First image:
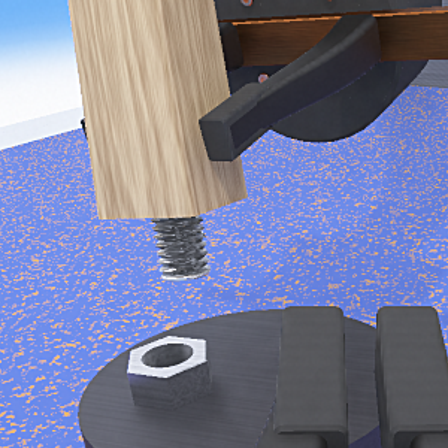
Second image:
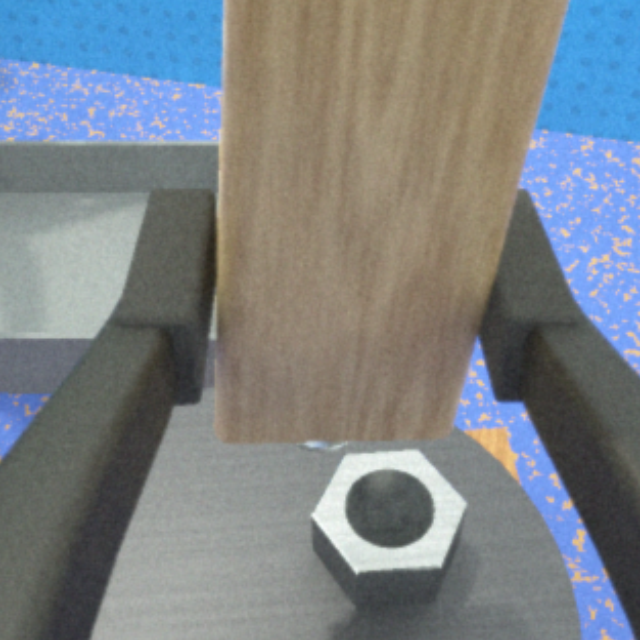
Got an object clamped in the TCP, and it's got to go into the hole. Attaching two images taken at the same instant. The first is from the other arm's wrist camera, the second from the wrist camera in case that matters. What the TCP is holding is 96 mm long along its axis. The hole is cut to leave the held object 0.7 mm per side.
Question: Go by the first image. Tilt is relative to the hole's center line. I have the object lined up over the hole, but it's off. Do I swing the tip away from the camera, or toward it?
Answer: Away from the camera.
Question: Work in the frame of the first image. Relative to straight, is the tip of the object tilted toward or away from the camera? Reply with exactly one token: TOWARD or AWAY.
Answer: TOWARD
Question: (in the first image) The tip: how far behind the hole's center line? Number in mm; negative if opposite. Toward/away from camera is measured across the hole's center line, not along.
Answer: -7.8
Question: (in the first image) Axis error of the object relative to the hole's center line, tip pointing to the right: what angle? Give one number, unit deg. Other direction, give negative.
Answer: -2
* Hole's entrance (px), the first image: [167, 355]
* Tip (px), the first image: [186, 275]
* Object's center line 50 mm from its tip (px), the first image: [159, 109]
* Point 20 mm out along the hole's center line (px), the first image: [156, 300]
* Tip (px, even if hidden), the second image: [318, 412]
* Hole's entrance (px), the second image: [389, 507]
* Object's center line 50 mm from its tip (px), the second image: [345, 211]
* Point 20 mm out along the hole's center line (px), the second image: [393, 443]
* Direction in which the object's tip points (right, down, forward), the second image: [-0.08, 0.65, 0.76]
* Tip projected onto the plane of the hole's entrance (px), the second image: [320, 511]
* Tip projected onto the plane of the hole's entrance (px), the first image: [201, 359]
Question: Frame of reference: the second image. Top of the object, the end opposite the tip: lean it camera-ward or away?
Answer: Away
